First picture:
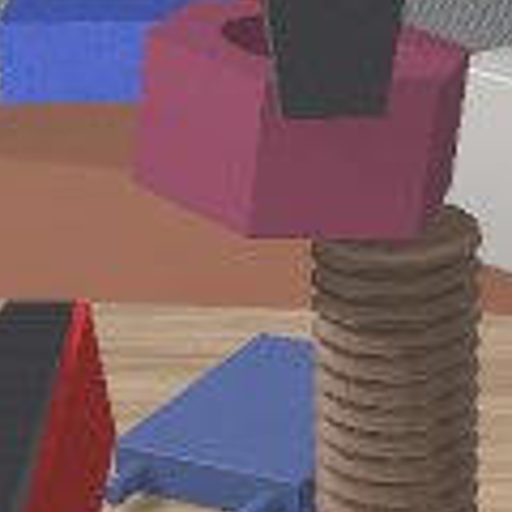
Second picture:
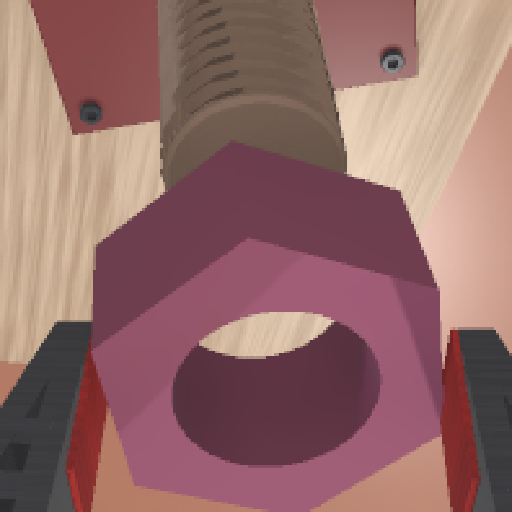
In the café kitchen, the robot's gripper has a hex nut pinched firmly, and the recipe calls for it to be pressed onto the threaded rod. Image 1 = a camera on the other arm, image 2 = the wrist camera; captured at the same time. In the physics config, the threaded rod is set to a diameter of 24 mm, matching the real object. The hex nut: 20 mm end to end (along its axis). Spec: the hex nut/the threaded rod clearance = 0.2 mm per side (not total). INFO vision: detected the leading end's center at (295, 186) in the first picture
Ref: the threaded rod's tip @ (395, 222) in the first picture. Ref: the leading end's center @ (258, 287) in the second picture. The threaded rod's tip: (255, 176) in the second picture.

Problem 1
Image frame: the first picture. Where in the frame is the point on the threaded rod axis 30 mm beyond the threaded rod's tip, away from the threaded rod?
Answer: (394, 7)
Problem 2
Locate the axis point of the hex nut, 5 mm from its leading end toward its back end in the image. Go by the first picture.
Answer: (299, 151)
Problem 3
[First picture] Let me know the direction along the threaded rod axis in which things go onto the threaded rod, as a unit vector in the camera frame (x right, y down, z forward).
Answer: [0.00, 0.93, 0.38]
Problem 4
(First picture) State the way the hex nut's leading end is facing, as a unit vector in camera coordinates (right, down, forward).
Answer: [-0.13, 0.92, 0.38]
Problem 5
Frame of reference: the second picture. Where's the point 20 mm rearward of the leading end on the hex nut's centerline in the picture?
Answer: (276, 391)
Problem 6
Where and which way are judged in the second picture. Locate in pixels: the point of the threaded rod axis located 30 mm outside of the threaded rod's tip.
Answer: (277, 355)
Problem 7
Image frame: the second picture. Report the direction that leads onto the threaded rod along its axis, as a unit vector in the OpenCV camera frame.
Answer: [-0.05, -0.72, 0.69]
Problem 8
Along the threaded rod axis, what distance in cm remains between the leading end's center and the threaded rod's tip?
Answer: 0.6 cm
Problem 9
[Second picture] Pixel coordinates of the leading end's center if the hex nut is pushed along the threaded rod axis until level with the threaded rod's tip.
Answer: (255, 256)
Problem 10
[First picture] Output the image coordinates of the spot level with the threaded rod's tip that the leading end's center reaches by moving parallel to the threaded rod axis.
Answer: (296, 228)
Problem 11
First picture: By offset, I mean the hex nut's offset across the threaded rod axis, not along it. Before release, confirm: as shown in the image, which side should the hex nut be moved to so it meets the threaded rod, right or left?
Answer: Right
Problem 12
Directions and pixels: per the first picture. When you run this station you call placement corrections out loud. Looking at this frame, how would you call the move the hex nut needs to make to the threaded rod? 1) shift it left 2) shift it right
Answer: 2
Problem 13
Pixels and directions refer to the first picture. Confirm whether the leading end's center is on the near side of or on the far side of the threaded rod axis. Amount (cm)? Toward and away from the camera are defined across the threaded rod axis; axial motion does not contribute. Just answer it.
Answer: near side, 0.2 cm
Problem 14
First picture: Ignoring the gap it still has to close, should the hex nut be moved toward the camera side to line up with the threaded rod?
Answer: No
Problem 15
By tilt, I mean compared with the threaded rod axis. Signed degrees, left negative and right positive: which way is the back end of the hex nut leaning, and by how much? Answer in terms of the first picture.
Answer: +8°
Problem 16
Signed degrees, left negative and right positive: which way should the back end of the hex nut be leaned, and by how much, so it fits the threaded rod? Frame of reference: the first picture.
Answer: -8°
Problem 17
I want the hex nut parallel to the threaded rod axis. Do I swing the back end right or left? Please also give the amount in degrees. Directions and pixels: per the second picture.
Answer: left, 2°
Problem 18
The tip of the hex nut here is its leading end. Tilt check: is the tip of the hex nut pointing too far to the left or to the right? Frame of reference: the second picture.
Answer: left
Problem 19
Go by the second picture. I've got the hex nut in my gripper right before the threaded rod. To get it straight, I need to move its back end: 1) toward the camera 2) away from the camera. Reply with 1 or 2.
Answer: 2
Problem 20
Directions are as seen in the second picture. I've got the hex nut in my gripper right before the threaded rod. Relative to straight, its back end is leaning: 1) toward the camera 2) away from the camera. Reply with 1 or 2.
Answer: 1
